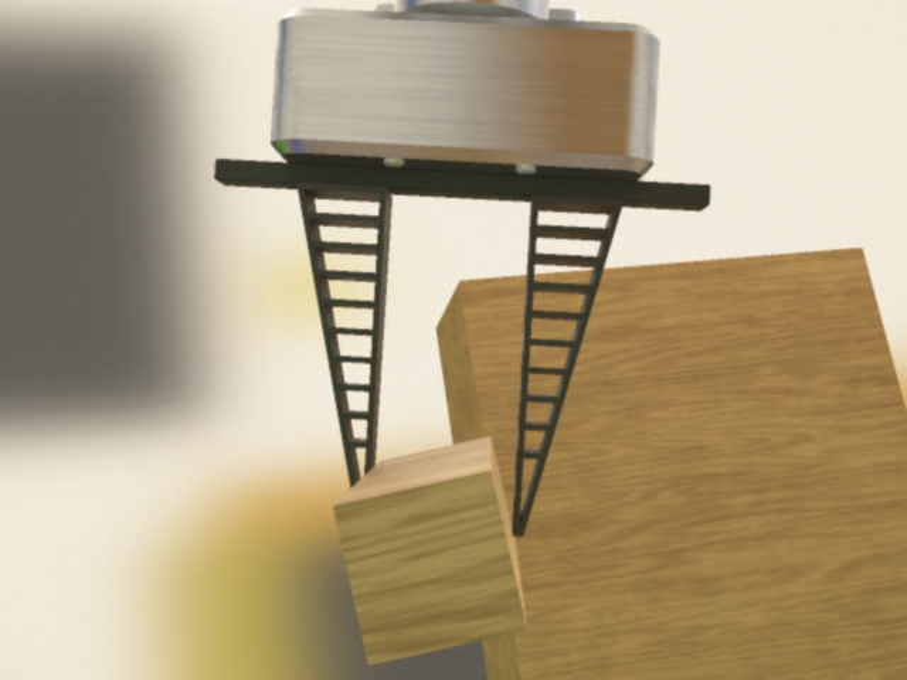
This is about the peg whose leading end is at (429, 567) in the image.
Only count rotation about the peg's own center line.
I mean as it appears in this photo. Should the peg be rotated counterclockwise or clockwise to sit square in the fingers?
Clockwise

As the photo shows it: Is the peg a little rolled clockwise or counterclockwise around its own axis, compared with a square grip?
Counterclockwise

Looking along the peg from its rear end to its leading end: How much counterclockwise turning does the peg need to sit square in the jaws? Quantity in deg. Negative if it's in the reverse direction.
16
